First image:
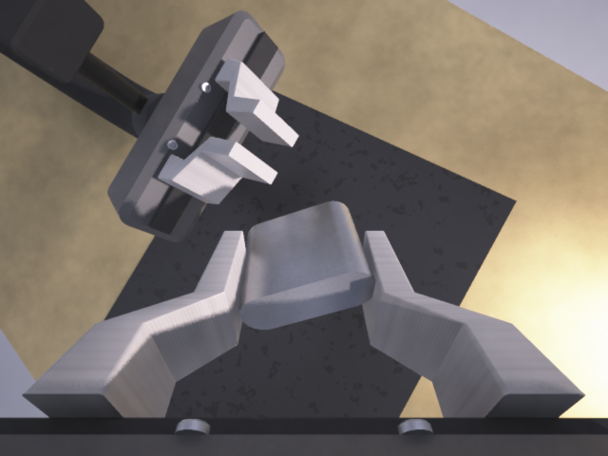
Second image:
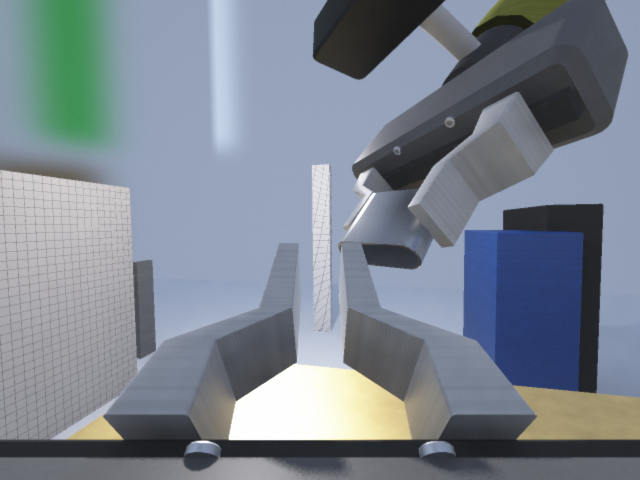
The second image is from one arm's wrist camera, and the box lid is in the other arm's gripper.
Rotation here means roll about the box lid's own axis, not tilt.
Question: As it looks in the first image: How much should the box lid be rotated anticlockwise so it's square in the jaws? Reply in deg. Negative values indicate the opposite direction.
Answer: -18
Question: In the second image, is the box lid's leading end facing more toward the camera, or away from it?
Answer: toward
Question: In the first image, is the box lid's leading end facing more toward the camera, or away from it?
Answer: away
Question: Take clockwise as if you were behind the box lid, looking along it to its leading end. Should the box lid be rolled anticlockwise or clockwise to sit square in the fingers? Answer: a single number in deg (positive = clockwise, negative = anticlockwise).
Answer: +18
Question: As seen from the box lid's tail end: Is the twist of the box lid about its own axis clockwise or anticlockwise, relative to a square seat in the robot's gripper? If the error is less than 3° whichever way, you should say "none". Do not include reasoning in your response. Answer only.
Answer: anticlockwise
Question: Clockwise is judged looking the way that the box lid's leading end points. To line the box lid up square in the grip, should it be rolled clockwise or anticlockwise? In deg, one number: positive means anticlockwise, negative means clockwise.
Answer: -18
